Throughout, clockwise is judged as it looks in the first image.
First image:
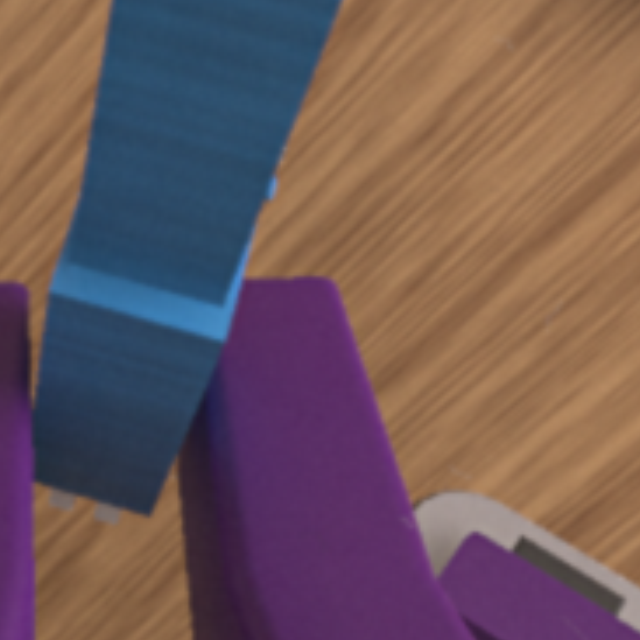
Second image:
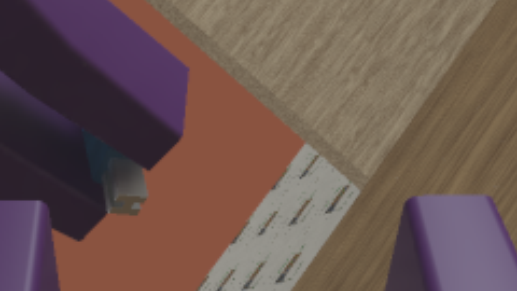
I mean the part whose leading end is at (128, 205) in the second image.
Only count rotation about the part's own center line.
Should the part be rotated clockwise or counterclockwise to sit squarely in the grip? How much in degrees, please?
17.2° counterclockwise
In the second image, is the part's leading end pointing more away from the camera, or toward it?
Toward
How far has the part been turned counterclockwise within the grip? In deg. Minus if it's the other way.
-17.2
